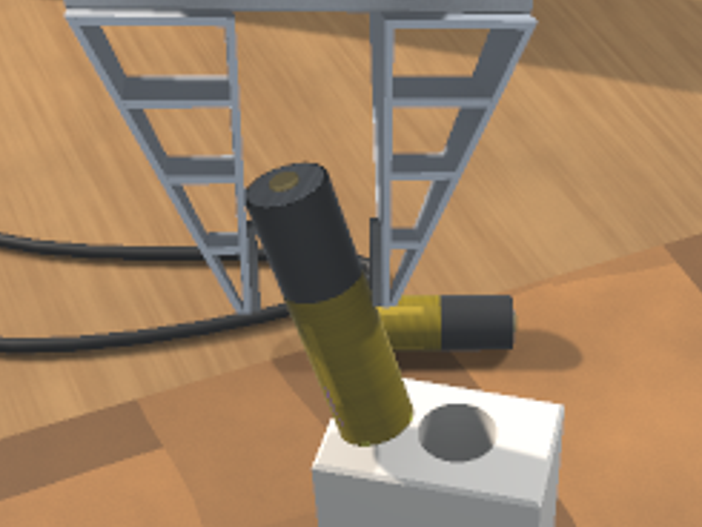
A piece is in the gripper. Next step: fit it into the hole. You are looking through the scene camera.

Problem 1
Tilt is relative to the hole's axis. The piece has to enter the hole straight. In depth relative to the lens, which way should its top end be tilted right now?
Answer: Toward the lens
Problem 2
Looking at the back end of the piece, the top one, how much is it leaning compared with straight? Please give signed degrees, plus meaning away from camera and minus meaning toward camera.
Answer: +9°
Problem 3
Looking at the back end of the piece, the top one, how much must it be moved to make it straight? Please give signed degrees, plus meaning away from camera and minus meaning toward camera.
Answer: -9°
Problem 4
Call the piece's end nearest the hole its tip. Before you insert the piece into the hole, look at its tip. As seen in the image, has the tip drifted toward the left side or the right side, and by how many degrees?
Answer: The right side, 14 degrees
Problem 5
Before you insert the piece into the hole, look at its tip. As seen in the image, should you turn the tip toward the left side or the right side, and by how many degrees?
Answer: The left side, 14 degrees
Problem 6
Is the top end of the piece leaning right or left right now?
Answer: Left
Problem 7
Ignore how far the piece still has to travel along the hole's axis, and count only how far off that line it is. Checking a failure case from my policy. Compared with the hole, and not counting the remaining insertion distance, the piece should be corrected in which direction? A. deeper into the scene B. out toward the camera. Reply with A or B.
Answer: A
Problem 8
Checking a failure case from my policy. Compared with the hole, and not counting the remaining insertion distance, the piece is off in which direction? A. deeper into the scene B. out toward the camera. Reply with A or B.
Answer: B
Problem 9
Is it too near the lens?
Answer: Yes
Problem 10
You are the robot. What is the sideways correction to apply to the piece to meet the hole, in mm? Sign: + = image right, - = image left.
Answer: +19.2 mm
